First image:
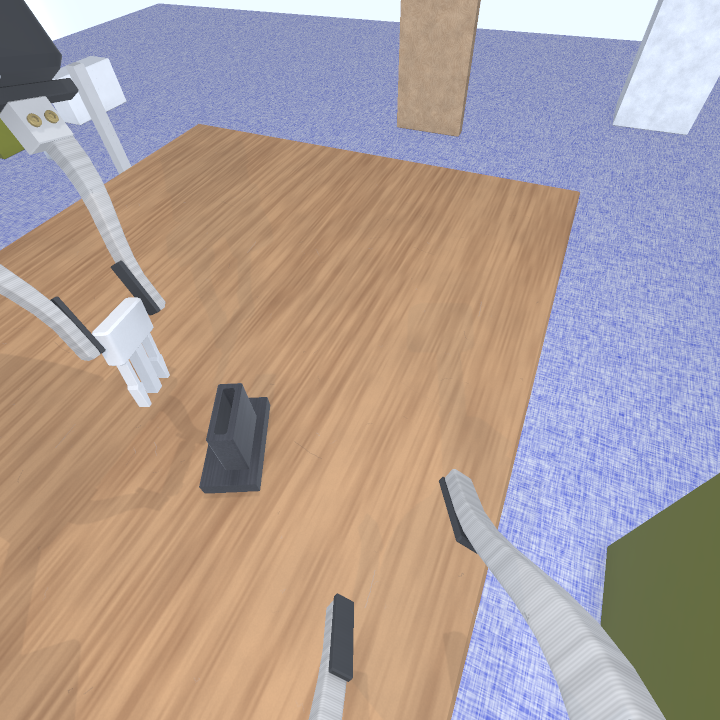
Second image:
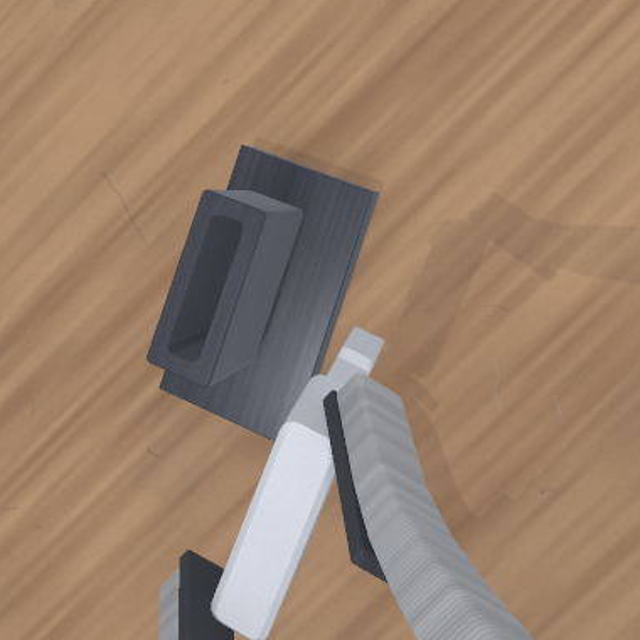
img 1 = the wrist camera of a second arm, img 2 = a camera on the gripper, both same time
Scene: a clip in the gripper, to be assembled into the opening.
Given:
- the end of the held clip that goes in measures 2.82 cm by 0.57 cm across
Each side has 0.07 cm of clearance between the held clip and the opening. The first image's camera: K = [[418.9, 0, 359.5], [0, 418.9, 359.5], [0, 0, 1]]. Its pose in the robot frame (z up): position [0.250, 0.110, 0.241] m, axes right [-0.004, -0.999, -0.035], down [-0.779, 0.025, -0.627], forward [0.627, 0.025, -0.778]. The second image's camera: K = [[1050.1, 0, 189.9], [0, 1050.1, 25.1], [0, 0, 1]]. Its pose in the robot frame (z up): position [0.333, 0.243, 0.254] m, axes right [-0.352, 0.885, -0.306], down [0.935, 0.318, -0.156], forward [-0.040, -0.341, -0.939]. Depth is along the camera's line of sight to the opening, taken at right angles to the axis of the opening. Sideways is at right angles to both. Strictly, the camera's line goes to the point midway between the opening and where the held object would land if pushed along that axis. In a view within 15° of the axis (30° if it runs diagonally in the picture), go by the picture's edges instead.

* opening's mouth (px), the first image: [224, 410]
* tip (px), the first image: [155, 390]
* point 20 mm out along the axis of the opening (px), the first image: [213, 389]
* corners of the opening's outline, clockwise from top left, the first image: [223, 388], [235, 387], [226, 434], [213, 434]
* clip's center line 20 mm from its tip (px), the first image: [140, 360]
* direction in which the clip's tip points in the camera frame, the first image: [0.07, 0.78, 0.62]
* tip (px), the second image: [344, 395]
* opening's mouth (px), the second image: [205, 287]
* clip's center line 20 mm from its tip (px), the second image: [318, 446]
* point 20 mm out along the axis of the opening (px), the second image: [173, 296]
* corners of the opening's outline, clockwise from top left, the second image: [213, 210], [245, 223], [197, 365], [165, 351]
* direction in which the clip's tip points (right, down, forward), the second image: [0.34, -0.07, 0.94]
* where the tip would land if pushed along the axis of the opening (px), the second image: [356, 382]
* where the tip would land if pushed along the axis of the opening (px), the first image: [165, 404]
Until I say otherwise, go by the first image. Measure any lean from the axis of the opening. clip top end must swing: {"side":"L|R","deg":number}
{"side":"L","deg":6}
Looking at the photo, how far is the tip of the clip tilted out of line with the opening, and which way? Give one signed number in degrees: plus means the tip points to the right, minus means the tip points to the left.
-6°
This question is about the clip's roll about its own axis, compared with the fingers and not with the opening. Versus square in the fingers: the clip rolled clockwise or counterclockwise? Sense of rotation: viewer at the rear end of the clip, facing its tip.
counterclockwise
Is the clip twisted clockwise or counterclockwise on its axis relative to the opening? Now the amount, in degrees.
5° clockwise
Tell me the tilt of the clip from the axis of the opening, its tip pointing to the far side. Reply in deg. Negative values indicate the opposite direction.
-12
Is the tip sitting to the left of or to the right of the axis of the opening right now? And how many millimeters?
24.1 mm left
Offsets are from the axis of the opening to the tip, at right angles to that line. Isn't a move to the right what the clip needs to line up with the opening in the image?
Yes
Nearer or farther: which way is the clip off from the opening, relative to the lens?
Farther
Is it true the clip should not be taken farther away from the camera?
Yes
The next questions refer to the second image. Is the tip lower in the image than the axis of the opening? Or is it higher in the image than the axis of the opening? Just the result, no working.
lower
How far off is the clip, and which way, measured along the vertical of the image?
16.8 mm toward the bottom
